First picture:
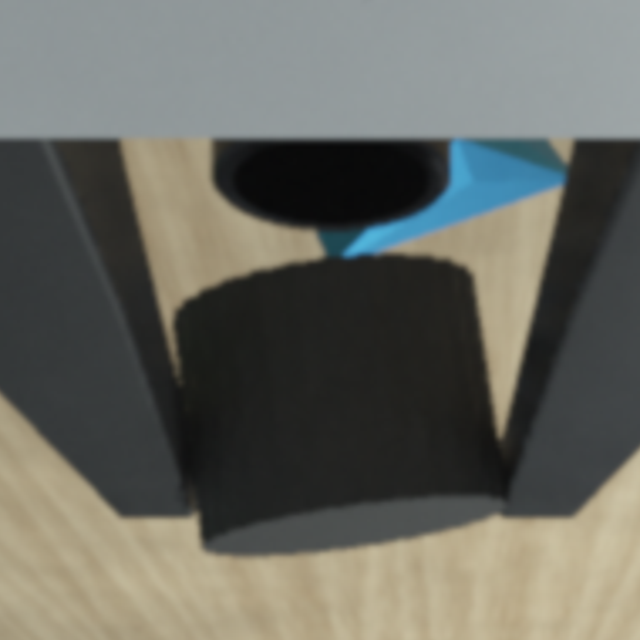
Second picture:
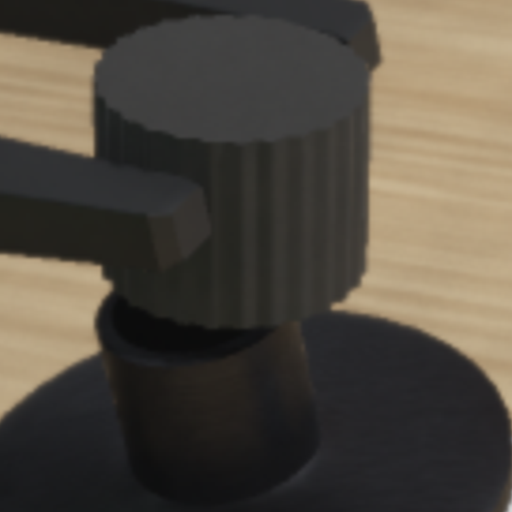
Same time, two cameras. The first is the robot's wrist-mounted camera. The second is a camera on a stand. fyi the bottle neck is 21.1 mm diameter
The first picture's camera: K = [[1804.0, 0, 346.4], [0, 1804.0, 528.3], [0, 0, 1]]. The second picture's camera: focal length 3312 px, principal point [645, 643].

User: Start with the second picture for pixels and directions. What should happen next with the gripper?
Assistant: Tilt the grasped cap's back end 11° left, pivoting on its leading end. Move the grasped cap 5.2 mm left and 5.3 mm to the far side. Then push it straight on.
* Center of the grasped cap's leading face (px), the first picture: [323, 300]
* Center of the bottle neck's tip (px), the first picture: [331, 183]
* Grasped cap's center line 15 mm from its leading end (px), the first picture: [346, 463]
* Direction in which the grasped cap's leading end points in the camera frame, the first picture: [-0.14, -0.98, 0.14]
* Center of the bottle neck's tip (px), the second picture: [192, 304]
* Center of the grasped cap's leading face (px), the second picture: [233, 259]
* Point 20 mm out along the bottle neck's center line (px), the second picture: [154, 144]
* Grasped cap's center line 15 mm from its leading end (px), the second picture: [232, 129]
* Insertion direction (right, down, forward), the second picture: [0.10, 0.75, 0.65]
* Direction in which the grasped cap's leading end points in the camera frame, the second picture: [-0.07, 0.80, 0.60]
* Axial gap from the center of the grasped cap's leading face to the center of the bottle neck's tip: 8.0 mm
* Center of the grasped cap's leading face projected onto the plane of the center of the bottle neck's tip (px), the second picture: [247, 321]
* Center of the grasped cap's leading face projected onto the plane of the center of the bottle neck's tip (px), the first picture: [323, 219]
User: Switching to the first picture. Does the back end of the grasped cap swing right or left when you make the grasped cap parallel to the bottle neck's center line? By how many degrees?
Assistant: 8° left
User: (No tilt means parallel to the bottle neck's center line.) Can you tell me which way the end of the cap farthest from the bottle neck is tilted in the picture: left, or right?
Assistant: Right
